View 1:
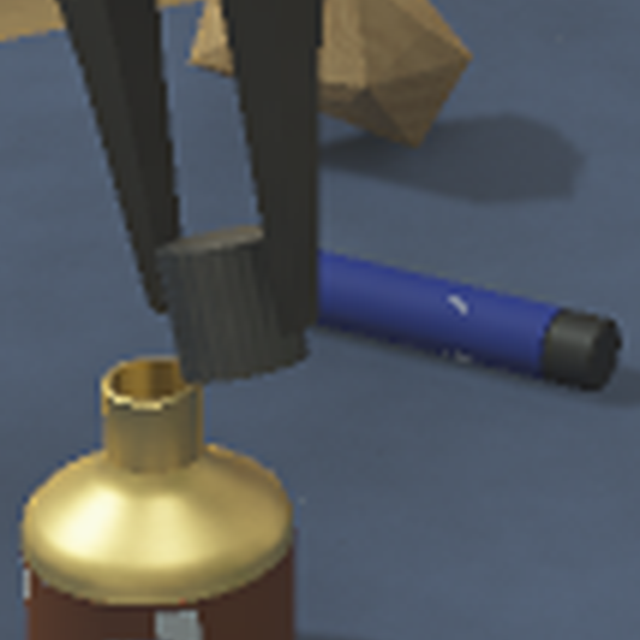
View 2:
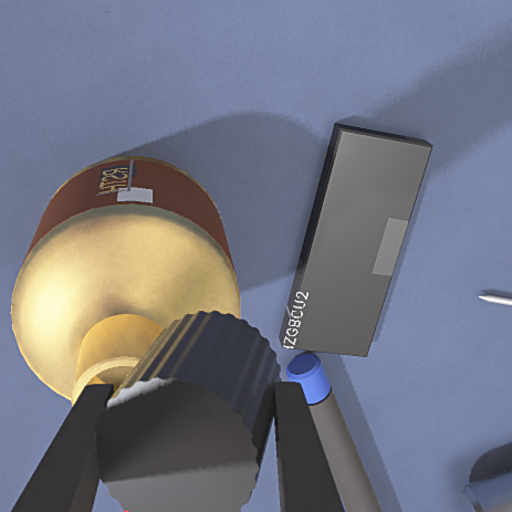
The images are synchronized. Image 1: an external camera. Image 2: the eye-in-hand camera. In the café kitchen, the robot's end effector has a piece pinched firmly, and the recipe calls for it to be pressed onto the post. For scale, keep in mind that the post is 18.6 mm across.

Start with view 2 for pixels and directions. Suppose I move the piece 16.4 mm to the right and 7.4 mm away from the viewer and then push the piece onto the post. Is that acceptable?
Not yet. That move goes the wrong way. Tilt the piece's rear end 18.0° to the right and 8.8° away from the viewer, pivoting on its leading end. Shift the piece 16.4 mm to the left and 7.4 mm away from the viewer. Then guide it straight on.
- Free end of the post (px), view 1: (152, 379)
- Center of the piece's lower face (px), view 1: (245, 366)
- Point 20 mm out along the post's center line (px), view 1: (147, 286)
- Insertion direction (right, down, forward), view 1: [-0.06, 0.90, 0.42]
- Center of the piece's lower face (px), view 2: (214, 374)
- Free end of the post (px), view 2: (123, 401)
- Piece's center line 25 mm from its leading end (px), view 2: (174, 456)
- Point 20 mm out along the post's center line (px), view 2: (118, 483)
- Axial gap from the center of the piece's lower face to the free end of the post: 4.3 mm
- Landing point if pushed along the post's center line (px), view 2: (212, 360)
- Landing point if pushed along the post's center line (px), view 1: (246, 386)
